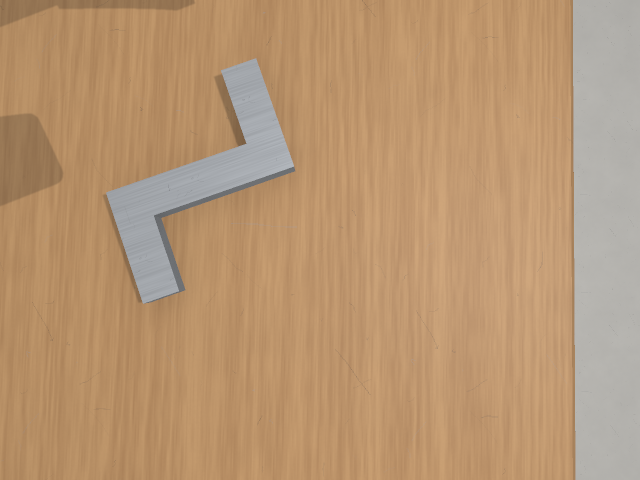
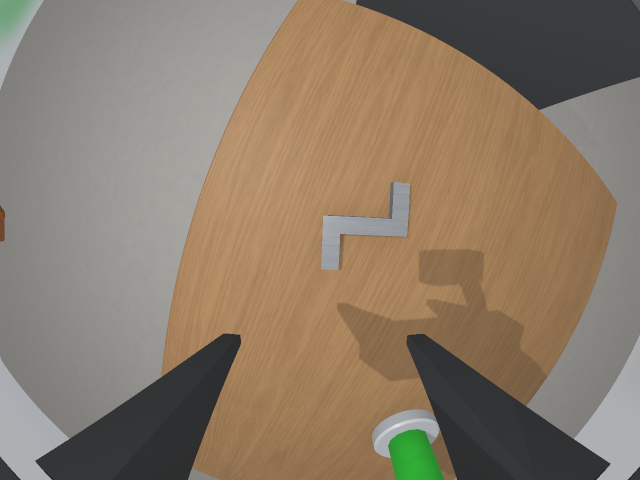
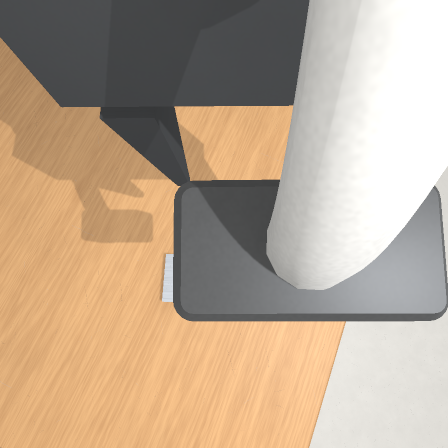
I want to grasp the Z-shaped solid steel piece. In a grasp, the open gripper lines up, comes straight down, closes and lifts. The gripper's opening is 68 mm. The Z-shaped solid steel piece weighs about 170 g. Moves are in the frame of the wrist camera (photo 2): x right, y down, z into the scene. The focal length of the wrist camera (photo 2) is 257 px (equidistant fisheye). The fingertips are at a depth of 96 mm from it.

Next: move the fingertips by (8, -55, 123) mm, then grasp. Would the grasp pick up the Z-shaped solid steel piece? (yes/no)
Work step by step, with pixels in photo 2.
Open fingertips: (291, 222) and (369, 222)
Their height above the table: 7 mm
Way in: a finger hits the Z-shaped solid steel piece at (376, 221).
Answer: no
